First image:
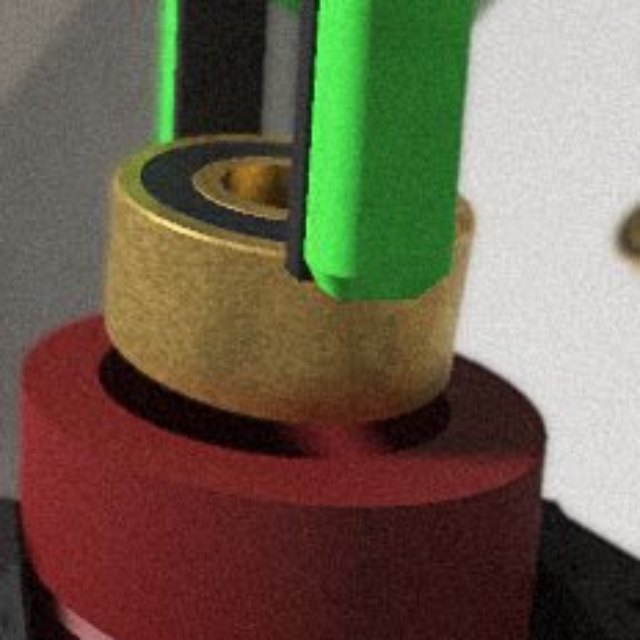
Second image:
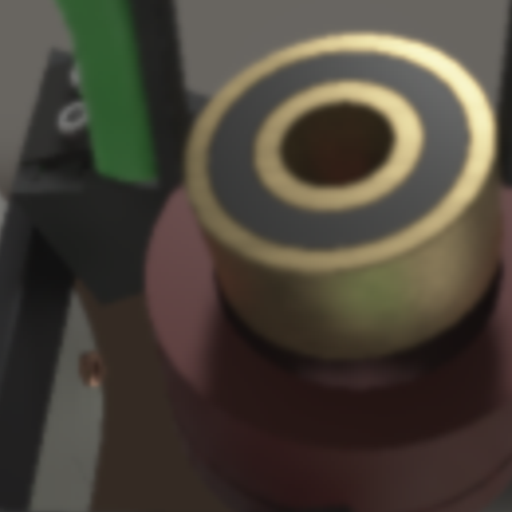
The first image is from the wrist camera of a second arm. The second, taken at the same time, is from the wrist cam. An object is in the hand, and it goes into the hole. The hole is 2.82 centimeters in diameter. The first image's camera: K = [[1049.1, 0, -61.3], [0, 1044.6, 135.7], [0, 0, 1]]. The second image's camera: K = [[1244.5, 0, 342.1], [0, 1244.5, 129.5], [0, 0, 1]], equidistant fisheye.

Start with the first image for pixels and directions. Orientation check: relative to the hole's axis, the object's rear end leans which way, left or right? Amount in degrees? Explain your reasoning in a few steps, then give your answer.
Leading end at [270, 331]
10 mm back along its center line: [283, 220]
If it were straight, that would be at [276, 214]
The difference has a component of 7.4 px right
At about 12.97 px/mm, that's 7.4 / 12.97 = 0.6 mm
Its rear end leans asin(0.6 / 10) = 3° that way, so its leading end points left
Final answer: 3° right
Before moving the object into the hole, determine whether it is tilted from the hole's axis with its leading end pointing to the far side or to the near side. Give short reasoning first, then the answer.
Leading end at [270, 331]
10 mm back along its center line: [283, 220]
If it were straight, that would be at [276, 214]
The difference has a component of 3.9 px to the near side
At about 2.84 px/mm, that's 3.9 / 2.84 = 1.4 mm
Its rear end leans asin(1.4 / 10) = 8° that way, so its leading end points to the far side
Final answer: Far side
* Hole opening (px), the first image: [266, 381]
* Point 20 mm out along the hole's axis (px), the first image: [279, 148]
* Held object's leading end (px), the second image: [358, 234]
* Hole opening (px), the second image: [358, 262]
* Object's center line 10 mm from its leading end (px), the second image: [342, 165]
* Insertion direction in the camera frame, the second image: [0.00, 0.68, 0.73]
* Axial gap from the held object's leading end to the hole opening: 4.5 mm
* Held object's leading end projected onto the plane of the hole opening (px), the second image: [357, 263]
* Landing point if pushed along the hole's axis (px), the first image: [267, 381]
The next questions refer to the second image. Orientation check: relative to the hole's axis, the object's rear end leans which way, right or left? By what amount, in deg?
9° left
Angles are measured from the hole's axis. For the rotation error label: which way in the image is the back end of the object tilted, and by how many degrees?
Left, 9°
